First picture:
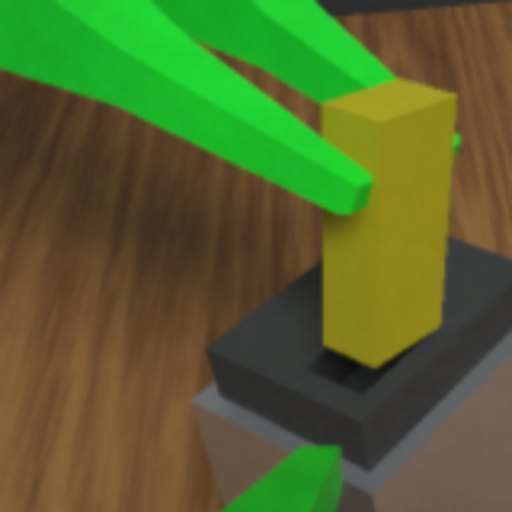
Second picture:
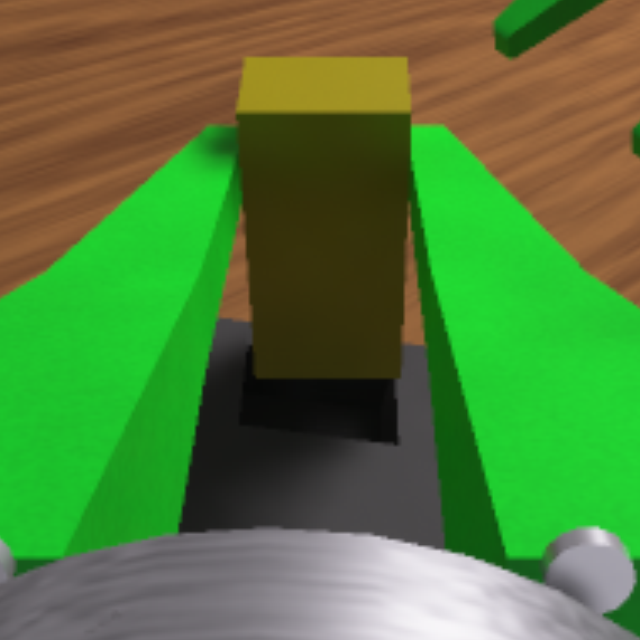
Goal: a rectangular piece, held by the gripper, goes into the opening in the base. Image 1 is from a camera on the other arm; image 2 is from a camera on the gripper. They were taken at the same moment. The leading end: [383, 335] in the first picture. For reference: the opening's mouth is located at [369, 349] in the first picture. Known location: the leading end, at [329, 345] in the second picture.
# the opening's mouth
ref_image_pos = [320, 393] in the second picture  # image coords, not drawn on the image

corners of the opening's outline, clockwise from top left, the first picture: [304, 368], [377, 307], [433, 330], [362, 395]
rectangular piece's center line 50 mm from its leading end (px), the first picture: [389, 145]
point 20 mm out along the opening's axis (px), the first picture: [360, 287]
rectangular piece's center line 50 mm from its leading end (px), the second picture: [325, 137]
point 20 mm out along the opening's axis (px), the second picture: [340, 321]
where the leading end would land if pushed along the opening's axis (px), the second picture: [322, 370]
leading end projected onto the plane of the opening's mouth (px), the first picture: [386, 356]
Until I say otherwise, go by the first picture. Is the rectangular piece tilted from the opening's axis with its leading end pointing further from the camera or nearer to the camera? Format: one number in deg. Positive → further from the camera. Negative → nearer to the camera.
-8
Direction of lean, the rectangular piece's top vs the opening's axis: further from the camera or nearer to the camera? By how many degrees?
further, 8 deg
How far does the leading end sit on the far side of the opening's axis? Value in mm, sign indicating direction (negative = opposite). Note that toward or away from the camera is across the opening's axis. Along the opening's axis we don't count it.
-4.0
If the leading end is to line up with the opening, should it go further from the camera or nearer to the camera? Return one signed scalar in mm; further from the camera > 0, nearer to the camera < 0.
4.0
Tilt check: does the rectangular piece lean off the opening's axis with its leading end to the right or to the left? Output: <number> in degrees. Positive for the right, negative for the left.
-8
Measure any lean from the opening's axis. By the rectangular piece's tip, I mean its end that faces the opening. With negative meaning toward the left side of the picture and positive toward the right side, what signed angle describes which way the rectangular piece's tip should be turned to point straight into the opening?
+8°
